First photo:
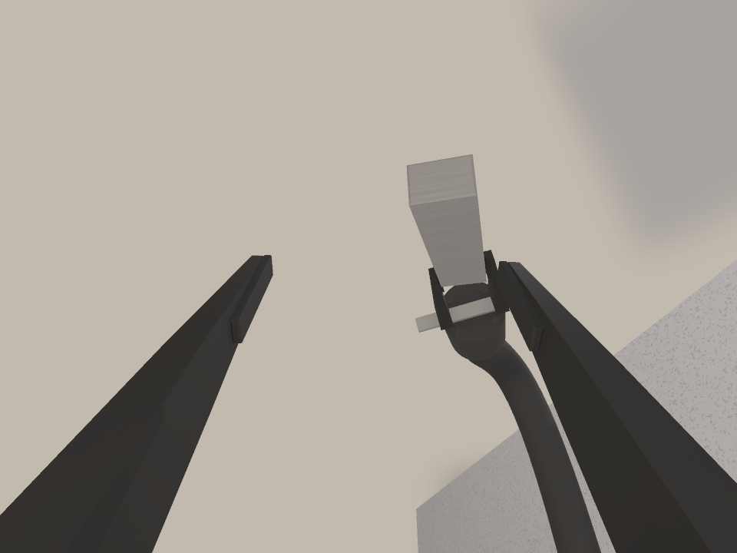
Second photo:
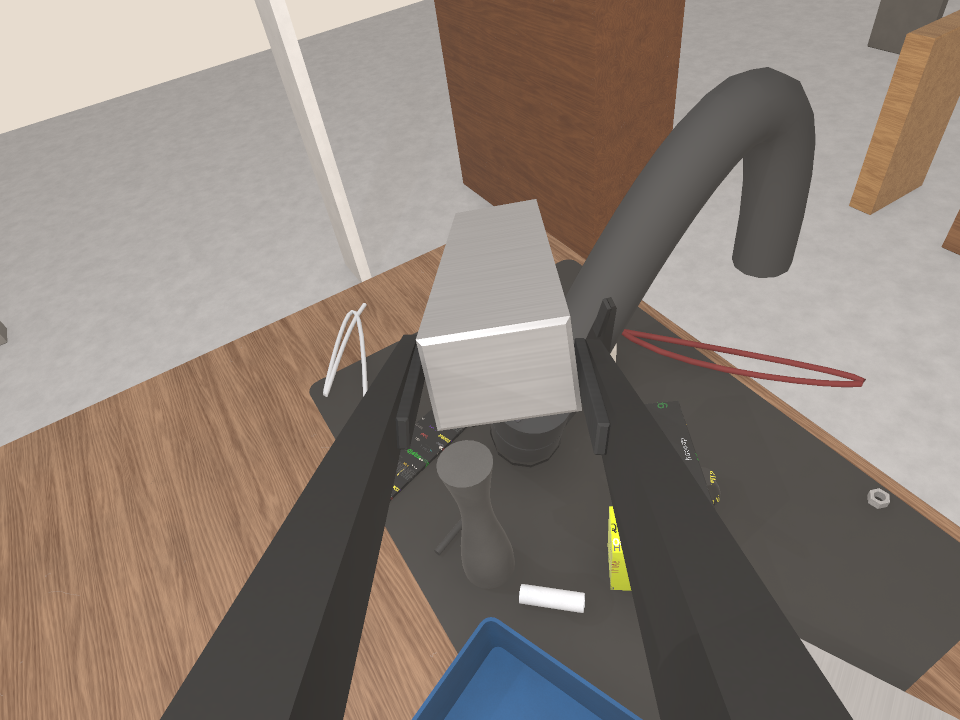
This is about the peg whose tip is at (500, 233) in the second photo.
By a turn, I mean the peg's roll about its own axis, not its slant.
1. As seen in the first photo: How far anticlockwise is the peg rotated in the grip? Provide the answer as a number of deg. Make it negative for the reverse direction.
-11
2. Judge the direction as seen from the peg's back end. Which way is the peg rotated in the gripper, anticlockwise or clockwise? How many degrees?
11° anticlockwise
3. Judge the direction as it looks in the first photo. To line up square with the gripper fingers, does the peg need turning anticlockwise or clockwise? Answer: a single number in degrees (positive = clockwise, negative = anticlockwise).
-11
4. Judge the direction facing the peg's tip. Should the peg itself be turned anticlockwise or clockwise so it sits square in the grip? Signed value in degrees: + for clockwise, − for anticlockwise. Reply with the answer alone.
-11
